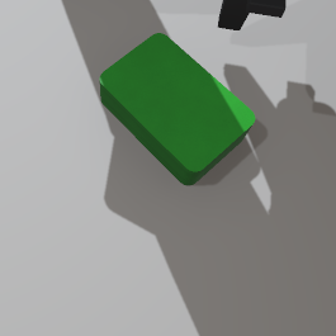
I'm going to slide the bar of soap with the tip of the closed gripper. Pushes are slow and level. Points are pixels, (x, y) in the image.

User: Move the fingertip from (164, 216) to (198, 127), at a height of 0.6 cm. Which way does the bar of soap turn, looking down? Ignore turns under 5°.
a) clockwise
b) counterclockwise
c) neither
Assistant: b
